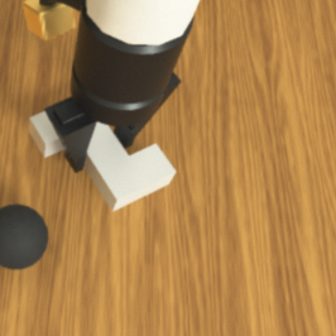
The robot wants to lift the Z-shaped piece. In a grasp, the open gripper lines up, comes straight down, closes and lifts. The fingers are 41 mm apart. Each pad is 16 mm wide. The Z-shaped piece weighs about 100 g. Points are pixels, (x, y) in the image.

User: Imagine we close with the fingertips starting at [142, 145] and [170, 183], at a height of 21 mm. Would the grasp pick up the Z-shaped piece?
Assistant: Yes.
